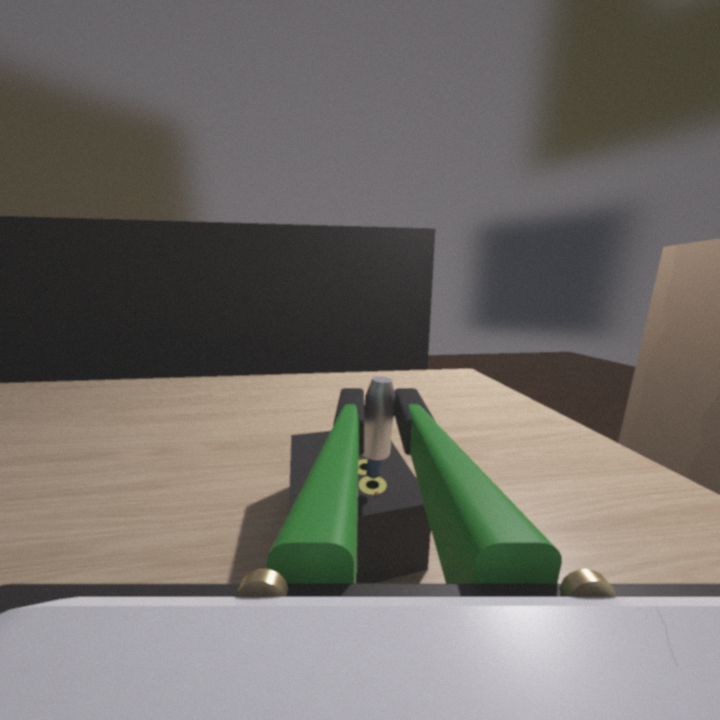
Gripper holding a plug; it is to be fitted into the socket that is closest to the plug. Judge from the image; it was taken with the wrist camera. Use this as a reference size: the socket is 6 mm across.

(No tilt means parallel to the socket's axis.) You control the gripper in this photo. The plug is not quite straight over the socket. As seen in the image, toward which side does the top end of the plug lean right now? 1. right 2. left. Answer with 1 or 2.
1

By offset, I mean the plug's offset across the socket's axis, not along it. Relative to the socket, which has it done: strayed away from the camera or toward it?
toward

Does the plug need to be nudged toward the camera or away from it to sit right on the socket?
Away from it
